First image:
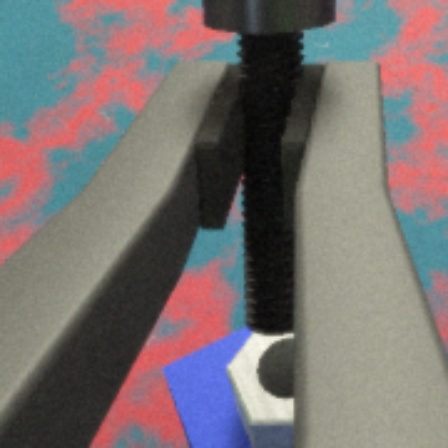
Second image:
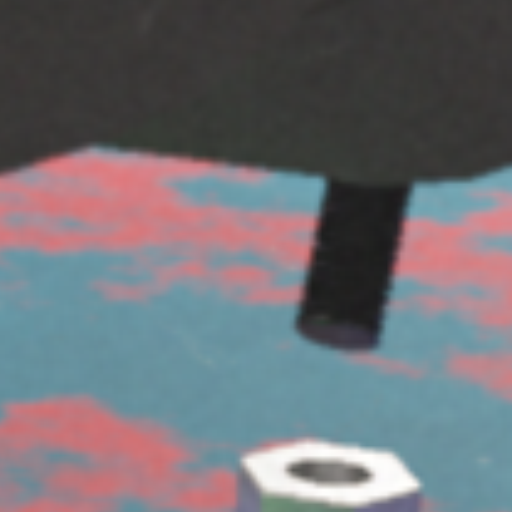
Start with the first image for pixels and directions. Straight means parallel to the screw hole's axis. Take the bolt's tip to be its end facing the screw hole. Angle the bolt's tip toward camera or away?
away
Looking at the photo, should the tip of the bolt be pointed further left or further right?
It should be pointed further right.
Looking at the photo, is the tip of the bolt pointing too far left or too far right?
It's pointing too far left.
